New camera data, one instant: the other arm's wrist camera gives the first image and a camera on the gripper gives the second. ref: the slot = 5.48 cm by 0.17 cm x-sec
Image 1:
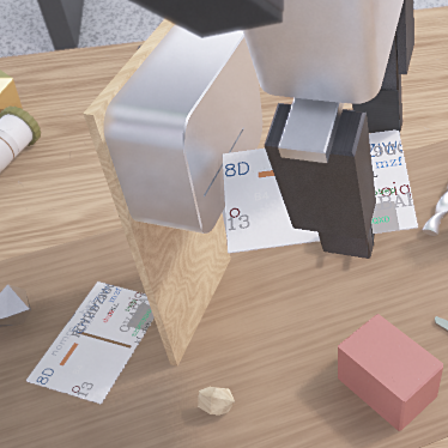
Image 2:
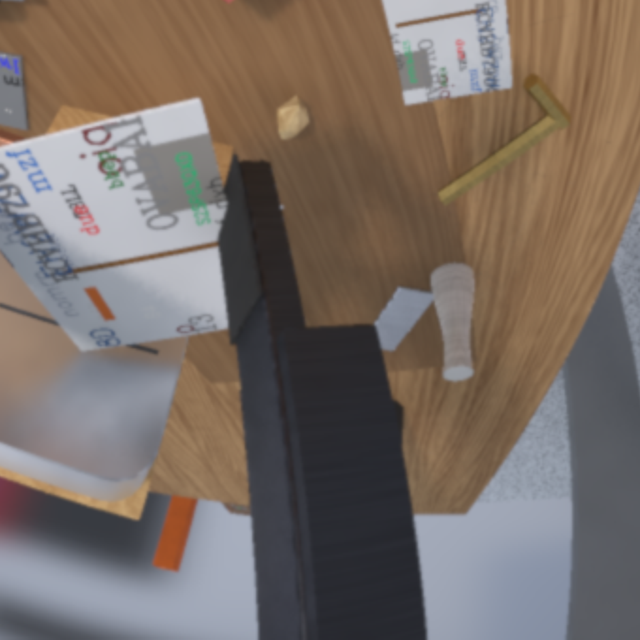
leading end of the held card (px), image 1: (225, 201)
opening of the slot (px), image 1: (224, 160)
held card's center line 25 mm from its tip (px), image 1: (277, 194)
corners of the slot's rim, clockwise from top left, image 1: (242, 127), (243, 130), (204, 196), (204, 194)
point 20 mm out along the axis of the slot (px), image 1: (262, 166)
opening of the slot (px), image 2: (76, 329)
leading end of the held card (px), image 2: (166, 337)
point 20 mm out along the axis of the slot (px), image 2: (76, 298)
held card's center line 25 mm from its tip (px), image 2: (144, 297)
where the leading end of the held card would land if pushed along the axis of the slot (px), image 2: (161, 352)
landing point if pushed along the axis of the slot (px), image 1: (203, 198)
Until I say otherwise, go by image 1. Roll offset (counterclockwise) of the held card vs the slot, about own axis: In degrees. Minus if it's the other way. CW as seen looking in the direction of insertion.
17
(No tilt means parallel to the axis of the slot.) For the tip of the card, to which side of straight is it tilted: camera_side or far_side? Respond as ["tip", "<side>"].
["tip", "camera_side"]
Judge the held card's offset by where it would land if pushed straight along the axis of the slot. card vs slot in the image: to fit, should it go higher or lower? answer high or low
high
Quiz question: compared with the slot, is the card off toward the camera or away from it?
Toward it
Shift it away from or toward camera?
Away
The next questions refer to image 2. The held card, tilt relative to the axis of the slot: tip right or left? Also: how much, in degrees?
21° right
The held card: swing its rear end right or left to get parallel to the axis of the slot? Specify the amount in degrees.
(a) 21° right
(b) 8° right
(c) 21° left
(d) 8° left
a
